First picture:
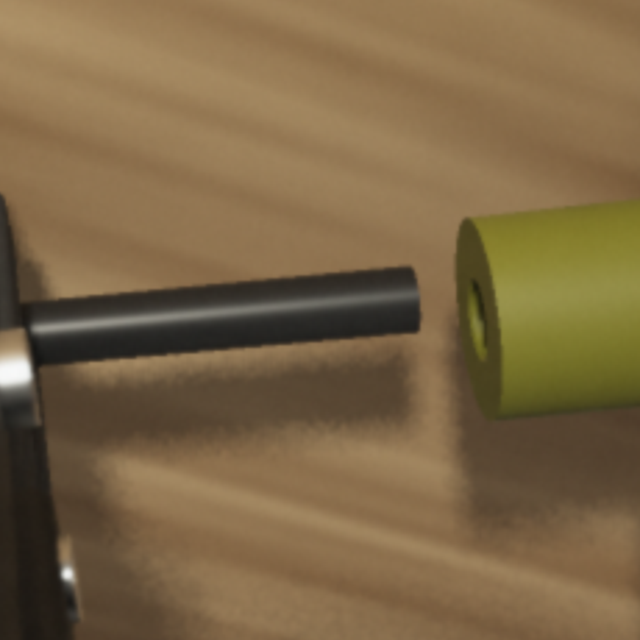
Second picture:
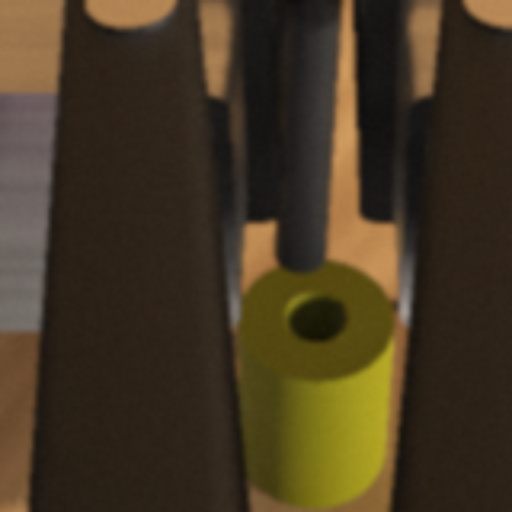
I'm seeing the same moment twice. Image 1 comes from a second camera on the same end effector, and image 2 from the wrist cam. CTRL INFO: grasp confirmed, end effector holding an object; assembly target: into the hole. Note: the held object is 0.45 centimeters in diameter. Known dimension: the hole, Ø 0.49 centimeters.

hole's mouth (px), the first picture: [477, 319]
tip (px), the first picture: [413, 299]
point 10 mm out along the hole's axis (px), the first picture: [316, 335]
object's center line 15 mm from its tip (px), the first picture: [183, 320]
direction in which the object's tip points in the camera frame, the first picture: [0.99, -0.10, -0.13]
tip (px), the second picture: [300, 253]
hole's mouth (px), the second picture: [316, 317]
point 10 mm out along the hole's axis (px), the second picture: [319, 225]
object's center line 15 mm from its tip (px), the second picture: [307, 112]
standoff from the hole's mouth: 3.1 mm
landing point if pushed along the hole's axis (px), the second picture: [299, 281]
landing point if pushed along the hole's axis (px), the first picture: [463, 294]

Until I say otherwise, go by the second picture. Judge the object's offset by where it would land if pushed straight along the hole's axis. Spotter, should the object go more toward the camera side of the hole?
Yes

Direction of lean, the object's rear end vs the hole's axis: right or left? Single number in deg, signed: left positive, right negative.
-1
